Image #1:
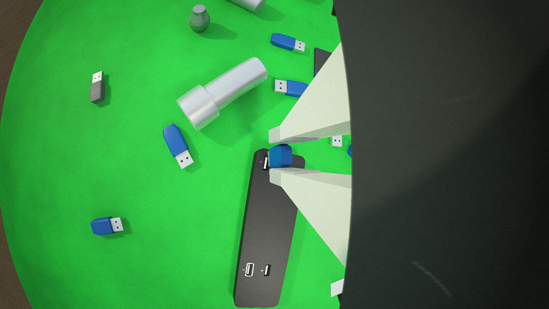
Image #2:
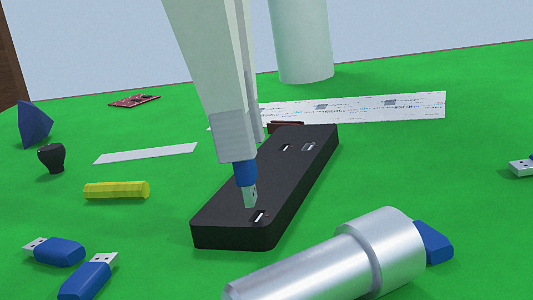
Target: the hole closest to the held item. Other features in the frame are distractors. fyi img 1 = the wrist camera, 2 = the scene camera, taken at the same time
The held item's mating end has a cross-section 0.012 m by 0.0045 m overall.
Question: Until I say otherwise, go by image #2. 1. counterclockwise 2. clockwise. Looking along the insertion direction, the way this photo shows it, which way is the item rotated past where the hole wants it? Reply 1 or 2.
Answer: 1

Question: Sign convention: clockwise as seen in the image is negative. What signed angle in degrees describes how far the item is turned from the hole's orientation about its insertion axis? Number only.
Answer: 12

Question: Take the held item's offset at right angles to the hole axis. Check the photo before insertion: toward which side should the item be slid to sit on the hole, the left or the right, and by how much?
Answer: The right, 2 mm

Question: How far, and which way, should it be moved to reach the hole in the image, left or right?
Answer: 2 mm right

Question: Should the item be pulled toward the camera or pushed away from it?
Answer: pushed
